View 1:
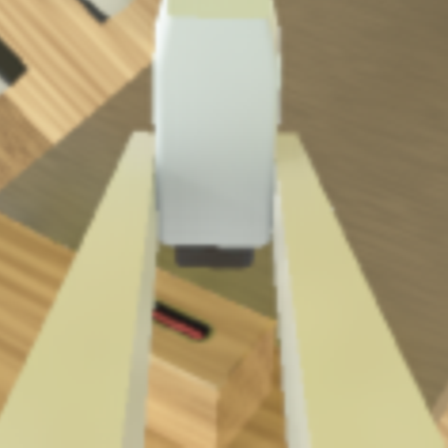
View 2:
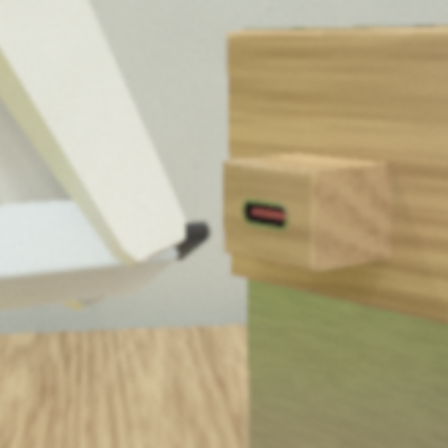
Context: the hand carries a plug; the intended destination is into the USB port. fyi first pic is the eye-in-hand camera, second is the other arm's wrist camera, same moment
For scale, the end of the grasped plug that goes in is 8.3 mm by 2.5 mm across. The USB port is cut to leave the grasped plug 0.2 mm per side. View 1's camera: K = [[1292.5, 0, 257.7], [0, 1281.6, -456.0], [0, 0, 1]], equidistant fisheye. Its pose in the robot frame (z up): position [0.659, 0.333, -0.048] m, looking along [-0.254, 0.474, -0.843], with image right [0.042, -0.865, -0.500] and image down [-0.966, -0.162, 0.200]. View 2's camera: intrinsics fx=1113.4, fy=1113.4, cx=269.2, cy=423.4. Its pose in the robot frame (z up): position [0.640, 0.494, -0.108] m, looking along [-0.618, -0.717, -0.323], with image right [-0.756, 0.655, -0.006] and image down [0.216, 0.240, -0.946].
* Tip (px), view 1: (213, 261)
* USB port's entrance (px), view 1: (175, 320)
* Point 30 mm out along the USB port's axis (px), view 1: (177, 122)
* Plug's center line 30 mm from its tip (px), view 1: (217, 50)
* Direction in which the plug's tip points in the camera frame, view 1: [-0.03, 0.96, 0.29]
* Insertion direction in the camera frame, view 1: [-0.04, 0.97, 0.25]
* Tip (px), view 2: (193, 240)
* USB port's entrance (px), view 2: (264, 214)
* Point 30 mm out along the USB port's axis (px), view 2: (61, 241)
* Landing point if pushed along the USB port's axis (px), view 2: (250, 232)
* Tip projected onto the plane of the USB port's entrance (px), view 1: (211, 316)
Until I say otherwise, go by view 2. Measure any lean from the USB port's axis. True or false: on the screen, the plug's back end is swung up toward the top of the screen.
True
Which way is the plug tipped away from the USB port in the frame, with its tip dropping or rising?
dropping
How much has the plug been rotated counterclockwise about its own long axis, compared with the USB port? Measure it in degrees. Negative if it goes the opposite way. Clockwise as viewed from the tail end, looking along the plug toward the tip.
+32
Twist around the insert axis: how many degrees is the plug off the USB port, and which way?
32°, counterclockwise
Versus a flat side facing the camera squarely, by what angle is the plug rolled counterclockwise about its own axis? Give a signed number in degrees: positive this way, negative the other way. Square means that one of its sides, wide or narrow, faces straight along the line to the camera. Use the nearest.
+21
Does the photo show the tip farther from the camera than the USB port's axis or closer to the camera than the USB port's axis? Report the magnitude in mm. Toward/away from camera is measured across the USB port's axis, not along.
Farther, 3.4 mm
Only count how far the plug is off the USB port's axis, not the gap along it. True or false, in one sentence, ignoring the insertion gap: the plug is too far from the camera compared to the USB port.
True, it is too far from the camera.
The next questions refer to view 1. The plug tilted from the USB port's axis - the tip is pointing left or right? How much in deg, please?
Right, 1°
